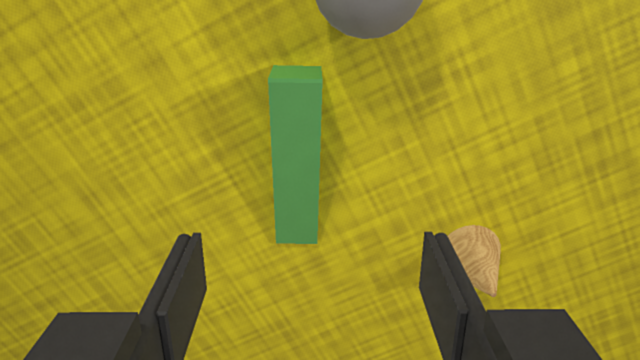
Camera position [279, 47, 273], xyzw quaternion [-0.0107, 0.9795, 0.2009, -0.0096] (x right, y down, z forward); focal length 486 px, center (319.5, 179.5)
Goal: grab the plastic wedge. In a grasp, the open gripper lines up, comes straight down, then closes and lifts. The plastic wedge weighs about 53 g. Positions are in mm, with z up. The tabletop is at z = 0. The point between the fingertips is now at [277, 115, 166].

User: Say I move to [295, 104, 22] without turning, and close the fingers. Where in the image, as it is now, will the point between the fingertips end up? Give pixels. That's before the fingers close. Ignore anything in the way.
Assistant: [278, 90]

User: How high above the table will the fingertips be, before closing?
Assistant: 22 mm

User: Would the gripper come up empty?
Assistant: No.
